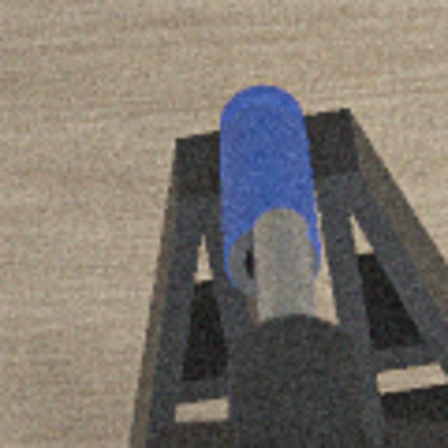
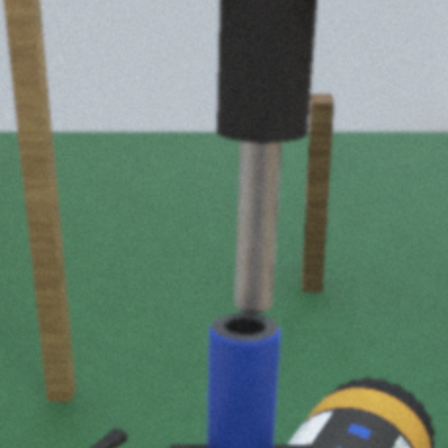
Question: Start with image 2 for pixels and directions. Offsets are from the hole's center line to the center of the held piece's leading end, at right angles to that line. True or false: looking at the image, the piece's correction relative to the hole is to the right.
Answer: False

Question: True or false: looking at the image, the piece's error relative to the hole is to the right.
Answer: True

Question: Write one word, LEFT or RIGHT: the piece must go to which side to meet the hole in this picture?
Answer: LEFT

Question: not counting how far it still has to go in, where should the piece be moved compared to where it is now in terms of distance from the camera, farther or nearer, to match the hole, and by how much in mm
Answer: nearer, 3.3 mm

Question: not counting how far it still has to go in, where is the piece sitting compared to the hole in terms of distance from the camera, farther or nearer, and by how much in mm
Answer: farther, 3.3 mm
